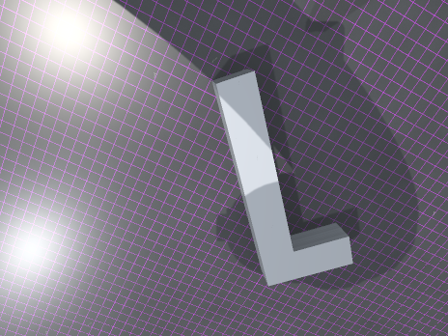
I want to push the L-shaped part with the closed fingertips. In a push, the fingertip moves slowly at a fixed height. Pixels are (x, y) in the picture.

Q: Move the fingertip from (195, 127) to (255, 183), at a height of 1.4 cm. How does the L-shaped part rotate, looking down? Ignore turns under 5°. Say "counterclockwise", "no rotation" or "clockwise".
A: clockwise
